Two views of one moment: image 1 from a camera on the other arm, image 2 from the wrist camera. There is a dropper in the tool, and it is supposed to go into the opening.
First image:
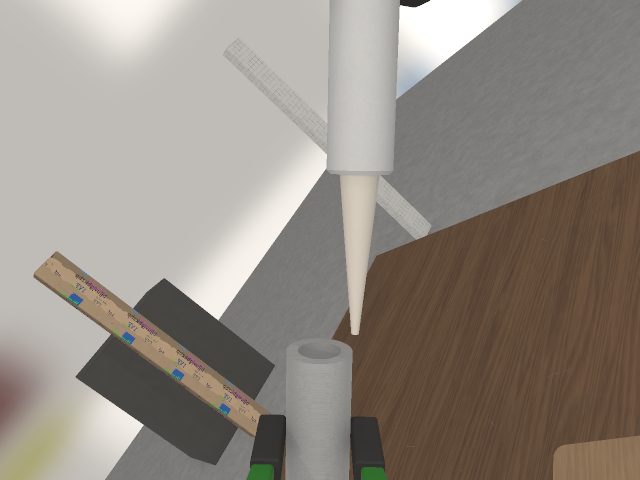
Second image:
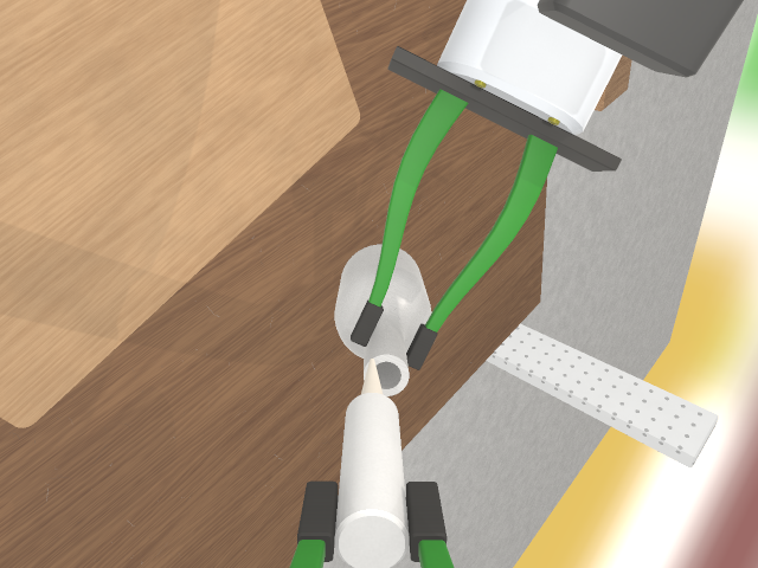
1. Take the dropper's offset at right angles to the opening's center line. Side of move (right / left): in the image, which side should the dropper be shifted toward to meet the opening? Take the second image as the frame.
Right
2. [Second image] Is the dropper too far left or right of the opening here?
left
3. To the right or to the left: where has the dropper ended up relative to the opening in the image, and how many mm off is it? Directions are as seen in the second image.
To the left, 6 mm
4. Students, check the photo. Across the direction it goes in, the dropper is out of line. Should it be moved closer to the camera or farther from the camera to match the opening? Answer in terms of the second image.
Farther
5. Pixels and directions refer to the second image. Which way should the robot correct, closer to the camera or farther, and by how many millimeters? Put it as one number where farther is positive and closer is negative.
+11 mm
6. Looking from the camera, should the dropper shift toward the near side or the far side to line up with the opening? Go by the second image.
Far side
